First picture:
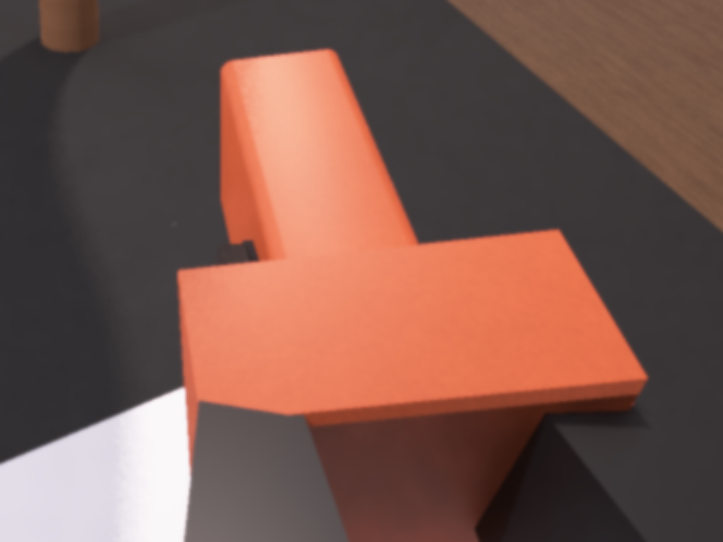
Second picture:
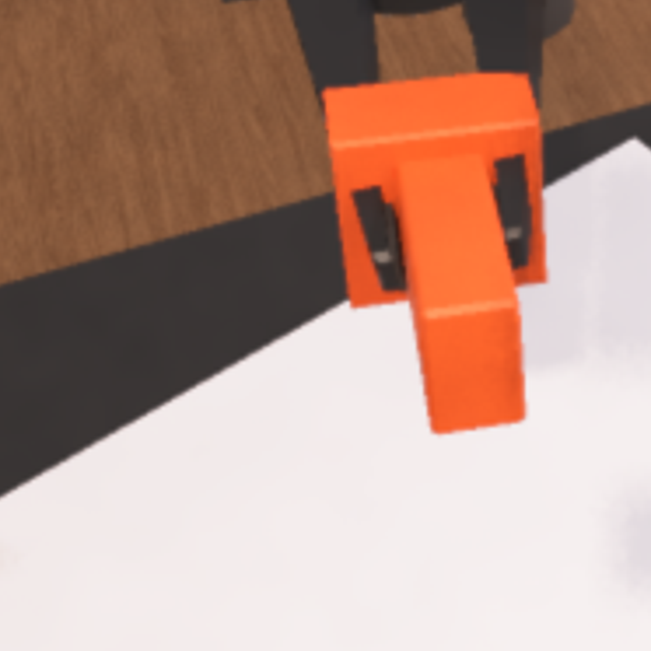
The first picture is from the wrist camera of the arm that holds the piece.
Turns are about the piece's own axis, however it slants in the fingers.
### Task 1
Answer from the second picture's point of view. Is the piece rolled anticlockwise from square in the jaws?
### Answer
no
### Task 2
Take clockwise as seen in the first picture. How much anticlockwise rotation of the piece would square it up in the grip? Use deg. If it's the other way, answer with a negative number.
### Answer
-6
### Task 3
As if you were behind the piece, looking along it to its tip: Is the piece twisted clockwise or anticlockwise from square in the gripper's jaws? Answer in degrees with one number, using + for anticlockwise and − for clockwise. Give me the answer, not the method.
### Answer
6
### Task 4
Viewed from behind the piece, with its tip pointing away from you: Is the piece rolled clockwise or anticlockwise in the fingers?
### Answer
anticlockwise
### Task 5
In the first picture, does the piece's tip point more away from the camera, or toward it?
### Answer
away
